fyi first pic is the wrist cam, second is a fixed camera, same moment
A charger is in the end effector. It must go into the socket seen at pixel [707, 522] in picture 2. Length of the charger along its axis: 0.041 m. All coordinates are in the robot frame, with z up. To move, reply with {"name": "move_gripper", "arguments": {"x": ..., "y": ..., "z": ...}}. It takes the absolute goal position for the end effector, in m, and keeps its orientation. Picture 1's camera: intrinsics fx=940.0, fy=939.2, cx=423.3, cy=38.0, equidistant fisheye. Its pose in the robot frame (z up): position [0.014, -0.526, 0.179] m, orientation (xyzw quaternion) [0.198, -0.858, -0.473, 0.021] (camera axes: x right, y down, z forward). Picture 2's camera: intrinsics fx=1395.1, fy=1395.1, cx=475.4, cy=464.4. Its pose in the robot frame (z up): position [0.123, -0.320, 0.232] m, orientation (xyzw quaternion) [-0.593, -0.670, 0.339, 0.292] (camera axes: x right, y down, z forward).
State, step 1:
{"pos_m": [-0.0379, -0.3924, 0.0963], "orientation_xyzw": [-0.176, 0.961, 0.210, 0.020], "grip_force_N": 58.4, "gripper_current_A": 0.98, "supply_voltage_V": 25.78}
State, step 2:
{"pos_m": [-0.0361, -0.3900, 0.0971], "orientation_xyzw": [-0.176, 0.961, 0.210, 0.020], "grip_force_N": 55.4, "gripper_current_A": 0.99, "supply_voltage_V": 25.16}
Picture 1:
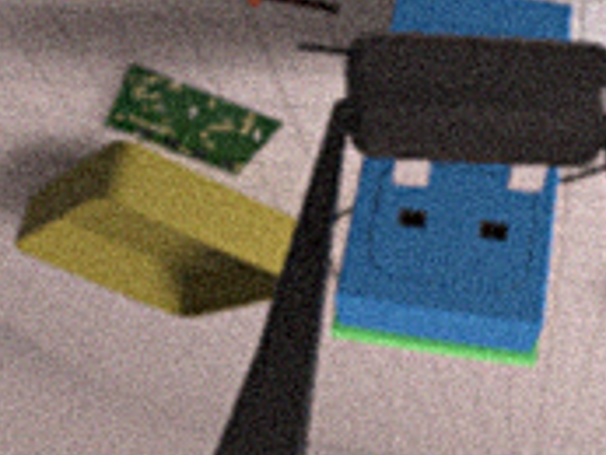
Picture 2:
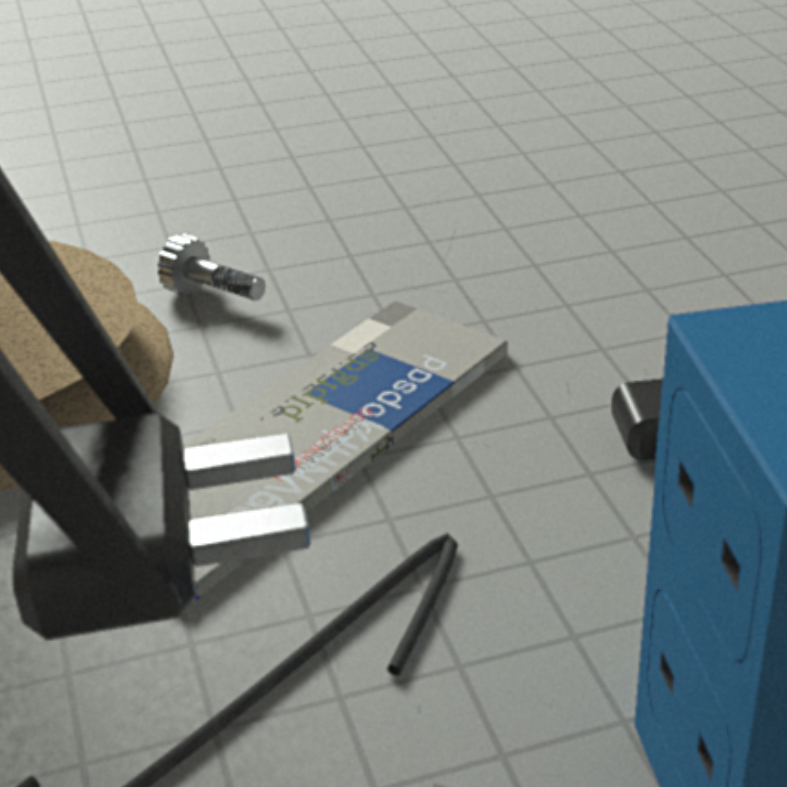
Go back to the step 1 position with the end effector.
{"name": "move_gripper", "arguments": {"x": -0.0379, "y": -0.3924, "z": 0.0963}}
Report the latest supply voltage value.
25.16 V
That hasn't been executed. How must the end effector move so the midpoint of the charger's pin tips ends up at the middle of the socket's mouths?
{"name": "move_gripper", "arguments": {"x": -0.0574, "y": -0.3257, "z": 0.0788}}
